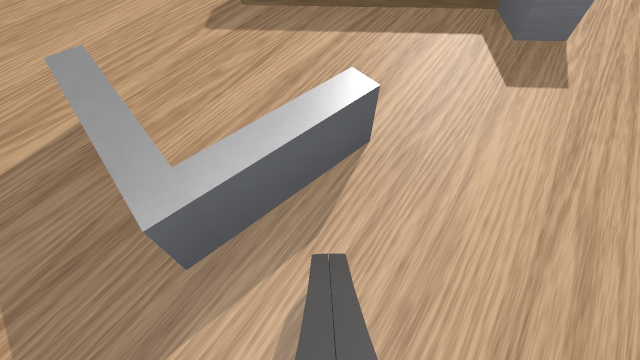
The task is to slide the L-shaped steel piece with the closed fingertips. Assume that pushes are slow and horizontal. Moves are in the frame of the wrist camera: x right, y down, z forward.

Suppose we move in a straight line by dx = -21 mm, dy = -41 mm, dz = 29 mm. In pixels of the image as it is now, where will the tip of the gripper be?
(277, 146)

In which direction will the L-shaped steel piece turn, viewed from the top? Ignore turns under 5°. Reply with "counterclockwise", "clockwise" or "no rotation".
counterclockwise

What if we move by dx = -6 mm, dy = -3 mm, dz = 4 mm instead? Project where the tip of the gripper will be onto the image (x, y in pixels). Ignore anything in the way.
(310, 248)

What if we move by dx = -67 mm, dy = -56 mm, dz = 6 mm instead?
(135, 95)
